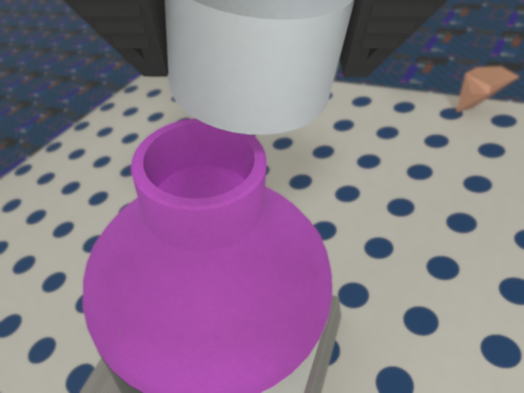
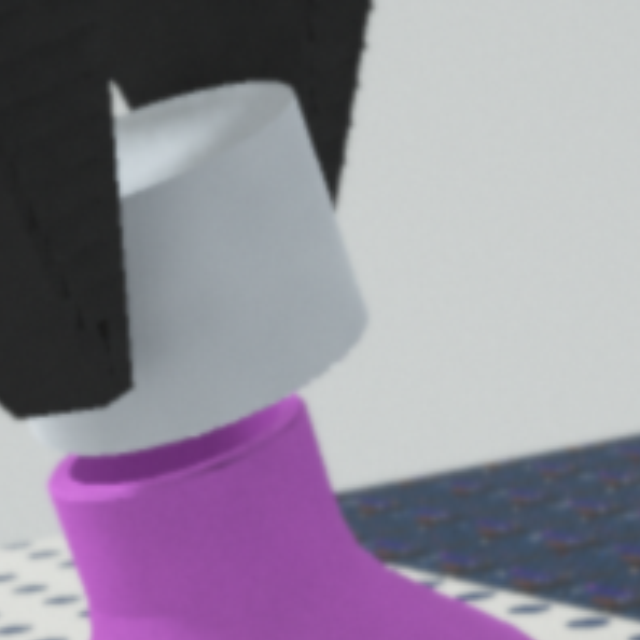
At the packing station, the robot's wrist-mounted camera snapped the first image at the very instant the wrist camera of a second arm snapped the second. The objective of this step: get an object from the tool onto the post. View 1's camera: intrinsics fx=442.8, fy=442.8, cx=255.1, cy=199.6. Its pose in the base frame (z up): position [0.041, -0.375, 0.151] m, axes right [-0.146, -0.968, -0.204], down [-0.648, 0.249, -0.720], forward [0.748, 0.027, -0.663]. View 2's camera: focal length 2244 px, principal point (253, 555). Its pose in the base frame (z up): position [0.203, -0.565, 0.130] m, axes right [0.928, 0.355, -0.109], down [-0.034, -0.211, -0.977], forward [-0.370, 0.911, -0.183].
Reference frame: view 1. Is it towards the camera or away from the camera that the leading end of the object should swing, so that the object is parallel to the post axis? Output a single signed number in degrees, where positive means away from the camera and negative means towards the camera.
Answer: 0
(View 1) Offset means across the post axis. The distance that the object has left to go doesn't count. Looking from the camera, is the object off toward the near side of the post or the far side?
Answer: Far side
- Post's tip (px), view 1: (199, 157)
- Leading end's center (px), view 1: (249, 84)
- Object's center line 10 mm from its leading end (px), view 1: (254, 38)
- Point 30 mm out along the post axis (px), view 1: (185, 8)
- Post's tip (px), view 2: (174, 438)
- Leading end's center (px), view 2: (201, 373)
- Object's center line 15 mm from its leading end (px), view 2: (144, 221)
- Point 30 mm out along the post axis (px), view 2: (77, 147)
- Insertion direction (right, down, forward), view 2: [0.29, 0.90, 0.33]
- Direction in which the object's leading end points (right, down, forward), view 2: [0.33, 0.86, 0.38]
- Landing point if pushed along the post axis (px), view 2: (231, 466)
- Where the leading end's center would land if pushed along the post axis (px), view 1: (249, 121)
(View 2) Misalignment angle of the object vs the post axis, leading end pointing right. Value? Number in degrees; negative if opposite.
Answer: +2
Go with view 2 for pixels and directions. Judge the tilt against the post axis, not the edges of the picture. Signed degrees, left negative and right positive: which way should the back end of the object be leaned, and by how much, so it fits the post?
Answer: +2°
